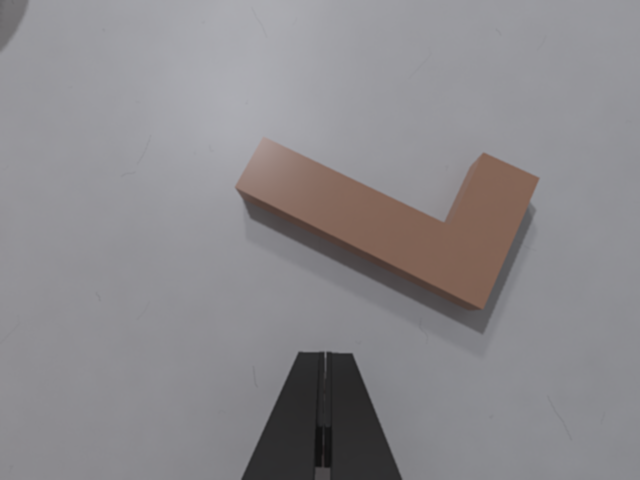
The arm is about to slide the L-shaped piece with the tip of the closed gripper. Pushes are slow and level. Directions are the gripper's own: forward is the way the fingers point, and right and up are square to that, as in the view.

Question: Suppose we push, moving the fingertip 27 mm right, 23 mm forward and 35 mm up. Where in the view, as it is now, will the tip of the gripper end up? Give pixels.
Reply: [412, 238]

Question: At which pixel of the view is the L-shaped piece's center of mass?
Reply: [395, 219]

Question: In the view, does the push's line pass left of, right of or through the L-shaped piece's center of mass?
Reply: Right of it

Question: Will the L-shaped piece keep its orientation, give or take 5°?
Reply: No

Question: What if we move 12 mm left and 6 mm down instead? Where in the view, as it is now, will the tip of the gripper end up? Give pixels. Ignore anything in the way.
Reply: [285, 383]

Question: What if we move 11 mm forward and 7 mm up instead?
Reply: [326, 329]
